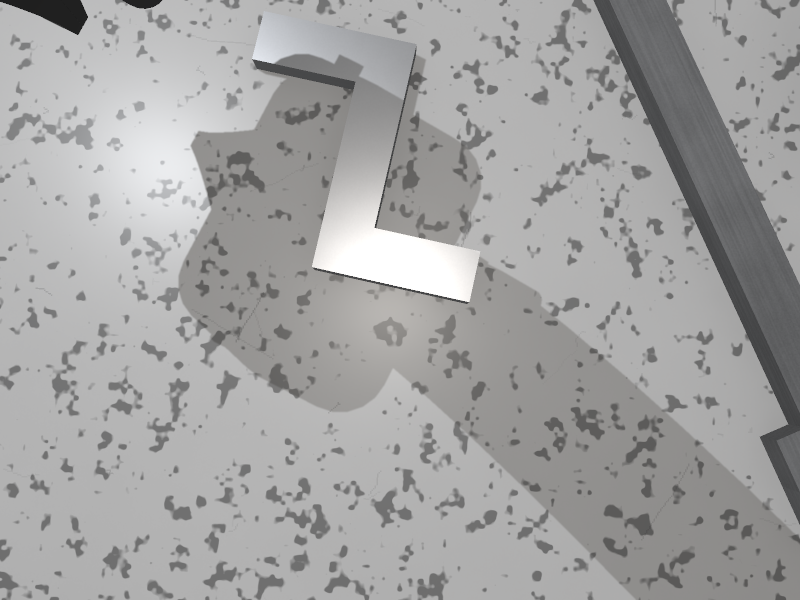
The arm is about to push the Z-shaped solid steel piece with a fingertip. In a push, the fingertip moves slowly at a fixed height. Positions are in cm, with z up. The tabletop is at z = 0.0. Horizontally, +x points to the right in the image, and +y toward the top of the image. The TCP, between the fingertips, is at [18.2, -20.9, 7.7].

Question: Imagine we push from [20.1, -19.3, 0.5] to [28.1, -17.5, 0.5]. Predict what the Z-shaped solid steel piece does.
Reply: It slides, and turns clockwise by about 30° (seen from above).
